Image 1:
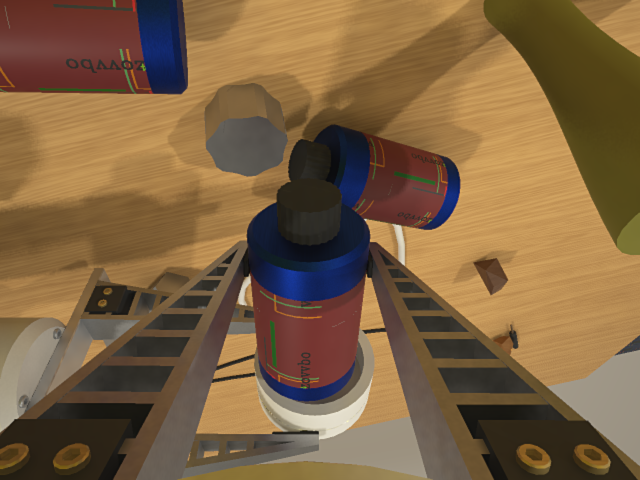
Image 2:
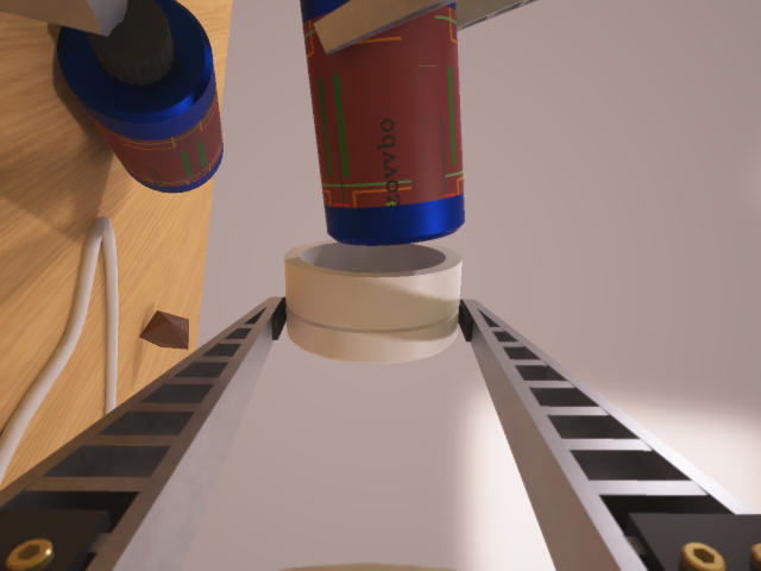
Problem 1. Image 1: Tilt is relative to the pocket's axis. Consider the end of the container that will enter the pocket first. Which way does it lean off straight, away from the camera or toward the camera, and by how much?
Toward the camera, 6°

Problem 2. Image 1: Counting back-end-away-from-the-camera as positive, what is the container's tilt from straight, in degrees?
6 degrees

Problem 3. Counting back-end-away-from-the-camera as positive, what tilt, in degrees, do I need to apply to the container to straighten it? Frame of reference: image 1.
-6 degrees

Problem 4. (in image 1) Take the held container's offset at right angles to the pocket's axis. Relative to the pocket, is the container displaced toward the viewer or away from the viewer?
Toward the viewer

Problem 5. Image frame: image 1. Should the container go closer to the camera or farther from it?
Farther

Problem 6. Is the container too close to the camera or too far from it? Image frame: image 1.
Too close

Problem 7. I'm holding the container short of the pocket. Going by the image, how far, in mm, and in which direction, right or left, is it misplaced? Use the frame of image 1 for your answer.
3.2 mm, left
